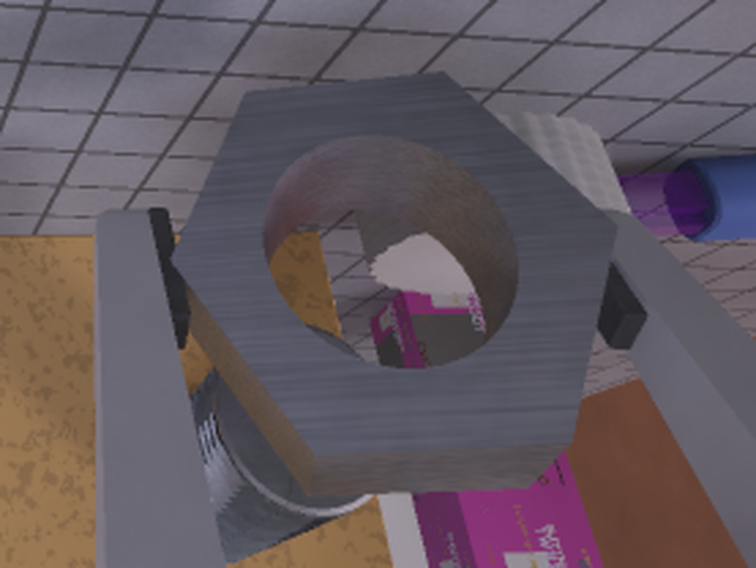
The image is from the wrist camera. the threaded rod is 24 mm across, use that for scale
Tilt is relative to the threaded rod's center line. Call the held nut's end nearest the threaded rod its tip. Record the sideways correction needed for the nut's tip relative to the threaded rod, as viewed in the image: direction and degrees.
Left, 12°
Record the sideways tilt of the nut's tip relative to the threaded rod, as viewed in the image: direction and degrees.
Right, 12°
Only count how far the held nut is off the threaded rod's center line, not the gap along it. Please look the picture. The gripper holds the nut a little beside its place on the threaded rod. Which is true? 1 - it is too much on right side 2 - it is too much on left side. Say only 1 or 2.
1
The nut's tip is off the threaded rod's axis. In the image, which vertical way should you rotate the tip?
Up
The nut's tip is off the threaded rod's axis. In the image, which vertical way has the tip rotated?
Down
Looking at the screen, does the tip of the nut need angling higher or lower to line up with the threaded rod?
Higher
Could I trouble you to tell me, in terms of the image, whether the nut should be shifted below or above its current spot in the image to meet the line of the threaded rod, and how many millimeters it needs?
Below, 7.5 mm
